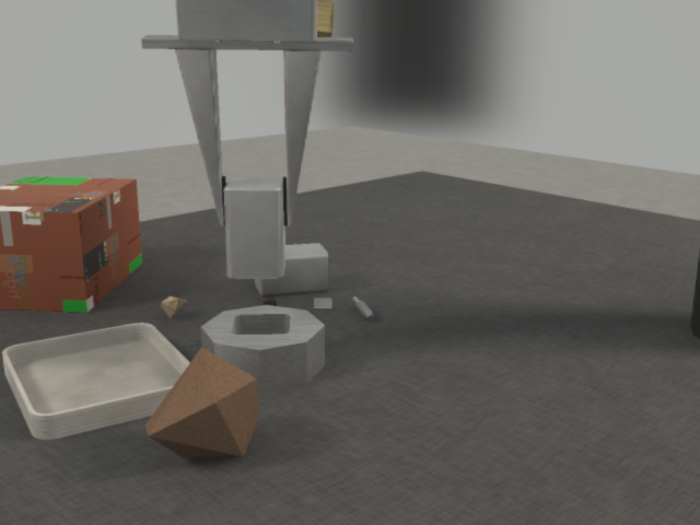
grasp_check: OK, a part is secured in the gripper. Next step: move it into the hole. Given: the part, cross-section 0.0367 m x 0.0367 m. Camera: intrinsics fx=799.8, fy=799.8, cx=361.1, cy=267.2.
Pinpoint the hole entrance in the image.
(261, 324)
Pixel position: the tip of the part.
(257, 270)
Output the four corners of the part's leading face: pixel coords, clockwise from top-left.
(234, 263), (284, 263), (281, 278), (228, 278)
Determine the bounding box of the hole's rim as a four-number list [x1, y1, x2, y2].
[230, 313, 290, 334]
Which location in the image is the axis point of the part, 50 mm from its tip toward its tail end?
(255, 197)
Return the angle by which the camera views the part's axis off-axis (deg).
73 degrees
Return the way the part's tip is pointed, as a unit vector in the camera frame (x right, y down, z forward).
[-0.01, 0.96, 0.29]
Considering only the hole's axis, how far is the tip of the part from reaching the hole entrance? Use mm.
37.4 mm
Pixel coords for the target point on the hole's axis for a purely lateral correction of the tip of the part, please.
(260, 271)
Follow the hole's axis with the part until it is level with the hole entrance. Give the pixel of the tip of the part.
(258, 323)
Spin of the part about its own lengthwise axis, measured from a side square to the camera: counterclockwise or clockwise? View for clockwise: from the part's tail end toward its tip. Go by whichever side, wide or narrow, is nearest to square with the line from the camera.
clockwise
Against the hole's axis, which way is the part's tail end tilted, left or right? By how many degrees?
0 degrees
